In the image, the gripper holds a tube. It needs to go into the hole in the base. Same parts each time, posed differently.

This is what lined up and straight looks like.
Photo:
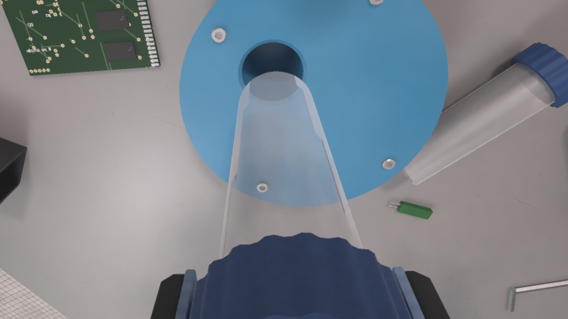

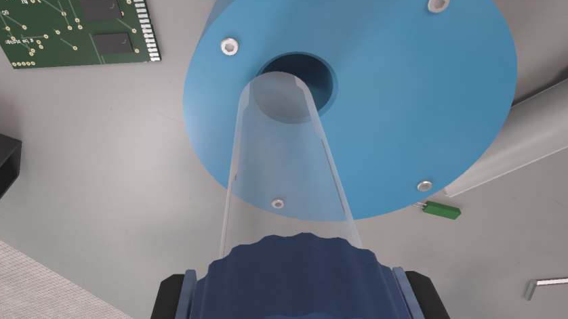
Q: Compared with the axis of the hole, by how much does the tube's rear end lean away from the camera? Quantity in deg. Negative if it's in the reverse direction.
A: -10

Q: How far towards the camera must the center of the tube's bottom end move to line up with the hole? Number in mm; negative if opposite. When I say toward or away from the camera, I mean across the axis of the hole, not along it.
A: 2

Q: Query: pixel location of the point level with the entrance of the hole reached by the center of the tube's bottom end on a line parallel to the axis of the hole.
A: (275, 98)
